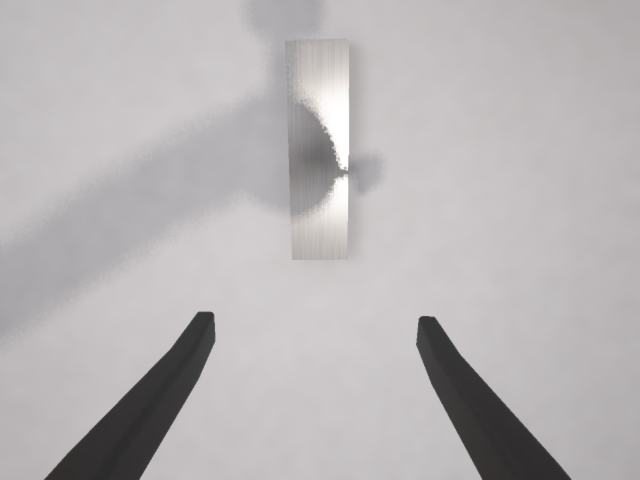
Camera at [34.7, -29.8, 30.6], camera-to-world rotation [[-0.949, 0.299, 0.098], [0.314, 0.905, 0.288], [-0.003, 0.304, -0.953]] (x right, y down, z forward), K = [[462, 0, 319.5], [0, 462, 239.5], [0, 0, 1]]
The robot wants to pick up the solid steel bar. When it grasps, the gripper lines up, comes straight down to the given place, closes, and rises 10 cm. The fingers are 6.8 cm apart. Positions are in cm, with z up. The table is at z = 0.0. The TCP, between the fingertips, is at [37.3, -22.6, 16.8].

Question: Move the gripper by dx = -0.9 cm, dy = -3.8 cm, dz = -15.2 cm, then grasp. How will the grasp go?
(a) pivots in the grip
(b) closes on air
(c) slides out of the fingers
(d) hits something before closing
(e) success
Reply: b

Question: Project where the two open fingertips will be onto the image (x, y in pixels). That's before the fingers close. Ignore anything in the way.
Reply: [258, 153] and [367, 156]

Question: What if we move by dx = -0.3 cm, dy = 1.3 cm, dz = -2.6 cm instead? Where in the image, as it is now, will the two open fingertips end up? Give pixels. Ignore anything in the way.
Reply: [248, 321] and [420, 324]

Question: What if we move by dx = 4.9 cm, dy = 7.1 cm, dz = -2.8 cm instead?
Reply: [187, 463] and [339, 466]
